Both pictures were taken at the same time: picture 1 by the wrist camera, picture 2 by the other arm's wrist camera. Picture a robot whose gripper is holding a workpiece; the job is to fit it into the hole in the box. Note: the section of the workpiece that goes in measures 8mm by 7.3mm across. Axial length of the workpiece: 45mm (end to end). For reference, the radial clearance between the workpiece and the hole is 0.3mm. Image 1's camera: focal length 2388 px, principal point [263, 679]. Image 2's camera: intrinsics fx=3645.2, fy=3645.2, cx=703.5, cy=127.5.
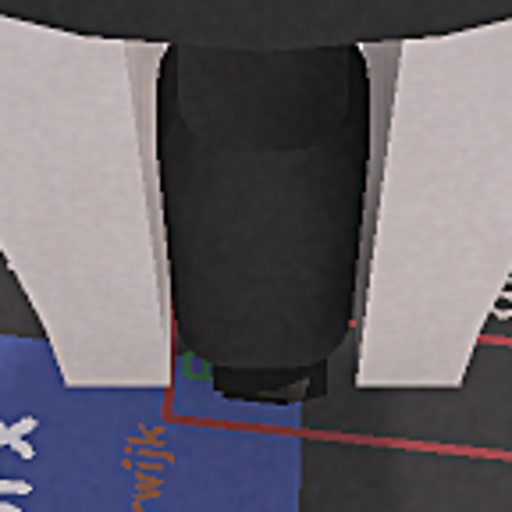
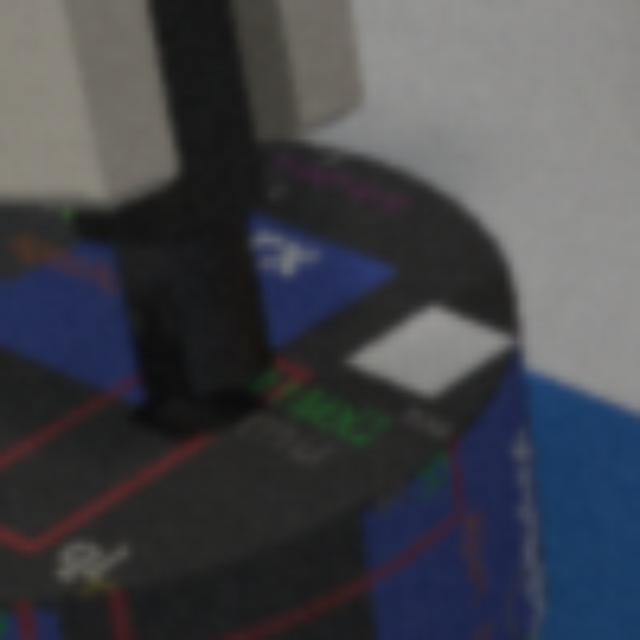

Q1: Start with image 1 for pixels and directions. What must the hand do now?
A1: Swing the workpiece's top 5° right and 16° away from the camera, pivoting on its leading end. Roll it 3° clockwise, as seen from its top. Move the workpiece 1.2 mm right. Then guide it straight in.

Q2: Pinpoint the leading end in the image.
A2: [263, 340]

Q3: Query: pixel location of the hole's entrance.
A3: [275, 355]

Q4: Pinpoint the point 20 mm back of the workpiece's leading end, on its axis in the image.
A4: [263, 240]

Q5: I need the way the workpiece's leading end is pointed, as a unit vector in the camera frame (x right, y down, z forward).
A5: [0.00, 0.19, 0.98]

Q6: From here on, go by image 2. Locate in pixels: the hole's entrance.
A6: [193, 407]

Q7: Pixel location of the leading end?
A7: [203, 381]

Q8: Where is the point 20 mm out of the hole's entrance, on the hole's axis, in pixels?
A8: [157, 168]

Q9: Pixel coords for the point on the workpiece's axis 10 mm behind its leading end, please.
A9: [178, 250]

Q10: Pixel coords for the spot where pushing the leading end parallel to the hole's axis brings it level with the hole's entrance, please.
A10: [206, 400]

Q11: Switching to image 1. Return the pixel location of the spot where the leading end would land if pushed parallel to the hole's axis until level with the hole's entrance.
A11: [259, 352]
